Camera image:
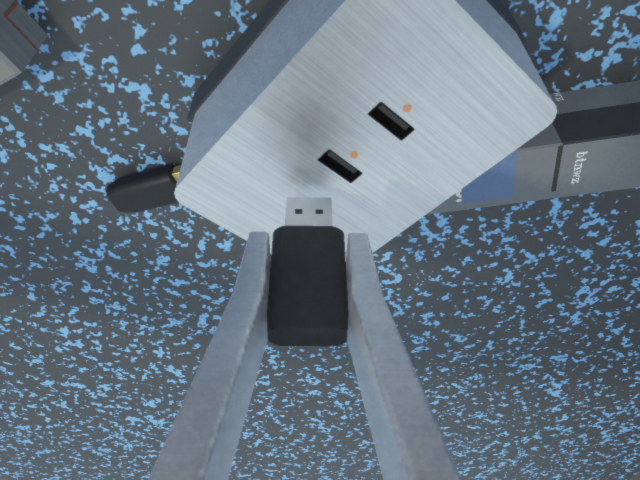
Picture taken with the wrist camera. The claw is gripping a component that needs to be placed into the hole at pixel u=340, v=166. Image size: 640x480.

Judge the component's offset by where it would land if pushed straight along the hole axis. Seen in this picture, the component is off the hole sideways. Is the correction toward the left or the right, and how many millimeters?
Toward the right, 8 mm

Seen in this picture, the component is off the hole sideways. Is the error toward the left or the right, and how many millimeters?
Toward the left, 8 mm

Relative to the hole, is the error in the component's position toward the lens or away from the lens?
Away from the lens

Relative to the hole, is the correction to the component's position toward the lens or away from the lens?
Toward the lens

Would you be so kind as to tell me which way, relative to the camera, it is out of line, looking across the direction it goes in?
Away from the camera

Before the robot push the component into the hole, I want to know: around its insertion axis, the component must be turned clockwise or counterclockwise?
Clockwise

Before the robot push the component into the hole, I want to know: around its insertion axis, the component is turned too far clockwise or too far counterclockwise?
Too far counterclockwise

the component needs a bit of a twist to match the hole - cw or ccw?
cw
